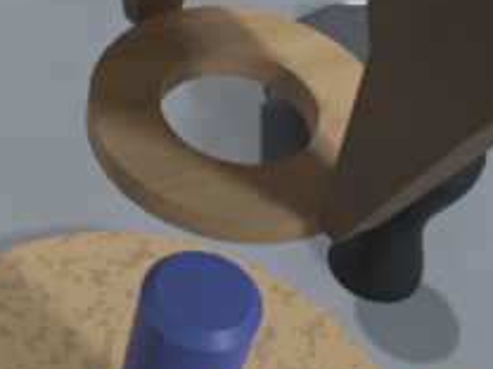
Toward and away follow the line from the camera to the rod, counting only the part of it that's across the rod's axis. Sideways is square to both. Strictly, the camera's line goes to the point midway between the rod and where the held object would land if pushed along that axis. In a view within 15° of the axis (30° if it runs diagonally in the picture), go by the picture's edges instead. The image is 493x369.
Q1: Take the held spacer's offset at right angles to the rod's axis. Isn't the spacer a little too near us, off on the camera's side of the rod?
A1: No
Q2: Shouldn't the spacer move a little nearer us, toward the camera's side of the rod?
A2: Yes
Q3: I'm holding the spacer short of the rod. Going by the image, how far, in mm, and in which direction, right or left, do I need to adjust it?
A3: 2.5 mm, right
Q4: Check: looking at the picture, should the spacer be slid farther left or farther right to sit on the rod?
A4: Farther right
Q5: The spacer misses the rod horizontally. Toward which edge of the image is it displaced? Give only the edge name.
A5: left
